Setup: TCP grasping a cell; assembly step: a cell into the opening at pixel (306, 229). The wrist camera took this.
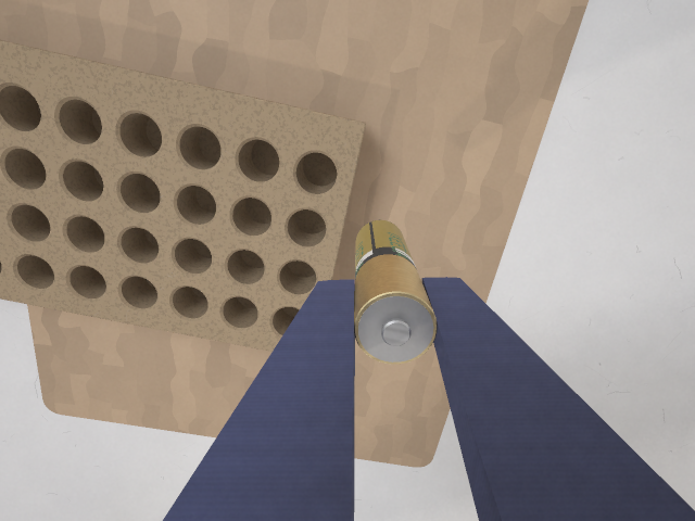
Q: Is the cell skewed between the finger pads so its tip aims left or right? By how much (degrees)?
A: 0°
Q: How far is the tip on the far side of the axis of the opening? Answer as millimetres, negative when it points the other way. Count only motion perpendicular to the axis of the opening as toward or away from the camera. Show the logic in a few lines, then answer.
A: Tip at [379, 243], opening at [306, 229]
Gap along the axis ≈ 33.7 mm
Pushed straight in, it lands at [375, 215]
Its miss has a component of 26.0 px toward the camera
Scale that way ≈ 2.52 px/mm
Offset = 26.0 / 2.52 = 10.3 mm
Final answer: -10.3
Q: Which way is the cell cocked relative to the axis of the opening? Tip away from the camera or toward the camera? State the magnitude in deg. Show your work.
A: If it were straight, the cell would be seen about 19° from end-on
It's seen about 18° from end-on
Its back end leans 19 - 18 = 1° toward the camera, so its tip points away from the camera
Final answer: Away, 1°
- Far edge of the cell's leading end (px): [374, 265]
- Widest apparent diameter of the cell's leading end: 48 px
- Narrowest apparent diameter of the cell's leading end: 46 px
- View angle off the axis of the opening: 18°
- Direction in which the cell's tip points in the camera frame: [0.03, -0.34, 0.94]
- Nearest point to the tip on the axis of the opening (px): [291, 260]
